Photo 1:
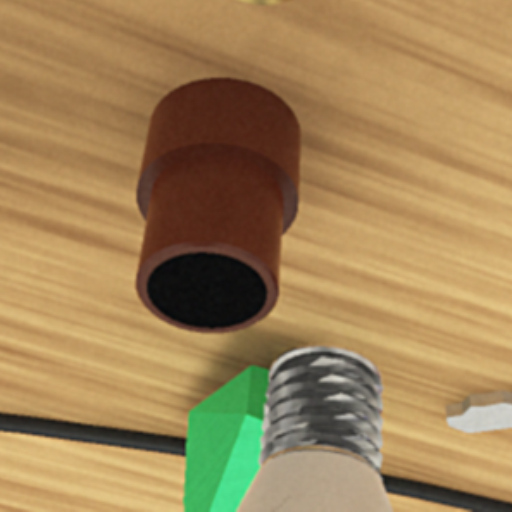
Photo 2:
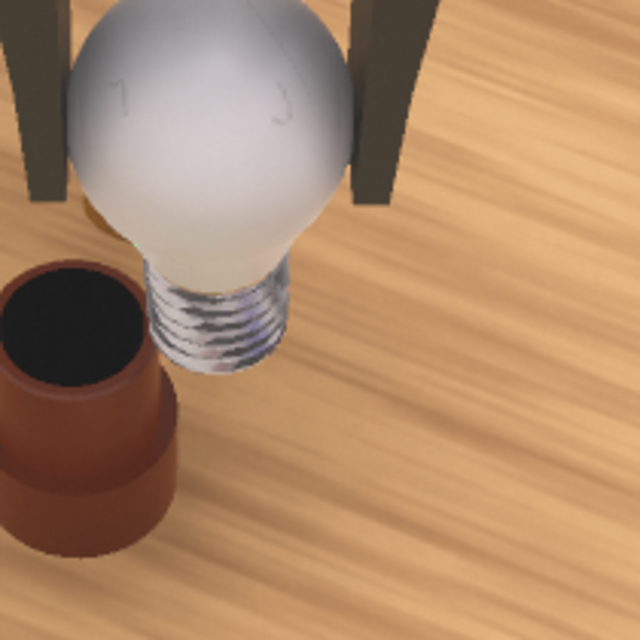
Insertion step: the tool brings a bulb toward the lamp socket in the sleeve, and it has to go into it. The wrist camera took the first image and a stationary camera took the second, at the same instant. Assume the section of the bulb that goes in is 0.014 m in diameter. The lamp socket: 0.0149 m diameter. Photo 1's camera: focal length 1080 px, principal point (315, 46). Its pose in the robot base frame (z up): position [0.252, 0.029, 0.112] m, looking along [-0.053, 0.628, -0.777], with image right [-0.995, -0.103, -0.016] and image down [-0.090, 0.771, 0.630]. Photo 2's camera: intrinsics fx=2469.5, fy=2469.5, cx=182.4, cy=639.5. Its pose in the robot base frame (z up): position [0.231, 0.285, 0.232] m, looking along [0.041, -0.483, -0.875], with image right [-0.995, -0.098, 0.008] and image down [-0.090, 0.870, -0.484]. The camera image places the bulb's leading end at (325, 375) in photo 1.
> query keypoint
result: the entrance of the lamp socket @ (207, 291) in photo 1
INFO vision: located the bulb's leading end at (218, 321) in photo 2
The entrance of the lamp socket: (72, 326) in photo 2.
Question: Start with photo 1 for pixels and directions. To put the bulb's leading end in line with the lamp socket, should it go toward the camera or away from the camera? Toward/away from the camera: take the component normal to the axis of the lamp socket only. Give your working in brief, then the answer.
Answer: Photo 1: leading end at (325, 375), lamp socket at (207, 291)
Photo 2: leading end at (218, 321), lamp socket at (72, 326)
Let g be the gap along the axis, d the offset away from photo 1's camera, and s the offset to the right in photo 1
s ≈ 15.0 mm
In photo 1 it looks 8.4 mm out along the axis: 0.79 g + 0.61 d - 0.04 s = 8.4
In photo 2 it looks -0.2 mm out along the axis: 0.59 g - 0.8 d - 0.1 s = -0.2
Solving: g = 8.1 mm, d = 4.3 mm
=> toward
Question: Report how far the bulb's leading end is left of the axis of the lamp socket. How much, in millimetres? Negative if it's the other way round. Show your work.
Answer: Leading end at (325, 375), lamp socket at (207, 291)
Gap along the axis ≈ 8.0 mm
Pushed straight in, it lands at (326, 319)
Its miss has a component of 120.7 px right
Scale that way ≈ 8.04 px/mm
Offset = 120.7 / 8.04 = 15.0 mm
=> -15.0
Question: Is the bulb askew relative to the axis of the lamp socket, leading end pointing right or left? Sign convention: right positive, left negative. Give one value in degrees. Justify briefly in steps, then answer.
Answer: Leading end at (325, 375)
10 mm back along its center line: (321, 451)
If it were straight, that would be at (325, 451)
The difference has a component of 4.1 px left
At about 8.84 px/mm, that's 4.1 / 8.84 = 0.5 mm
Its tail end leans asin(0.5 / 10) = 3° that way, so its leading end points right
=> 3
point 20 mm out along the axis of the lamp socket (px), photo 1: (189, 440)
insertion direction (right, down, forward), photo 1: [0.02, -0.63, 0.78]
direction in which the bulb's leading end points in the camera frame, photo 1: [0.06, -0.63, 0.78]
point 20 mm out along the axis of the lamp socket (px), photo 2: (65, 200)
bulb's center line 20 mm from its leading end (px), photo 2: (213, 190)
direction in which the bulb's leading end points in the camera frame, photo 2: [0.04, 0.48, 0.87]
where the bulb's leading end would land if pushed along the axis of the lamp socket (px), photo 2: (217, 369)
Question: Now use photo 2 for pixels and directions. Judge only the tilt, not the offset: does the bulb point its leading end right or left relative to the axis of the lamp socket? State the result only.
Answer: right
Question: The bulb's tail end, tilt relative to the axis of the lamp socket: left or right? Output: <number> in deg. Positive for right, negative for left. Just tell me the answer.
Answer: -3
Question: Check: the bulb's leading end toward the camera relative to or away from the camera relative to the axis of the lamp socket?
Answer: toward
